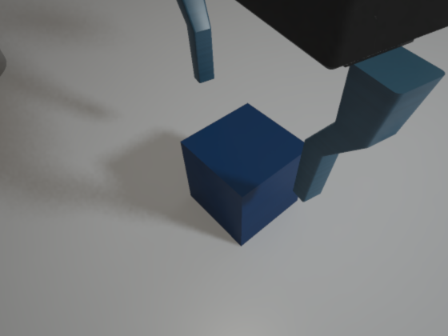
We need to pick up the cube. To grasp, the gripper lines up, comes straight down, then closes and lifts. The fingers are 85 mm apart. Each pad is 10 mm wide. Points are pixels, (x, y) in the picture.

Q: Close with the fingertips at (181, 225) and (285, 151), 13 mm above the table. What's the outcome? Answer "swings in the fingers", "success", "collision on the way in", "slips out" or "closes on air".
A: success
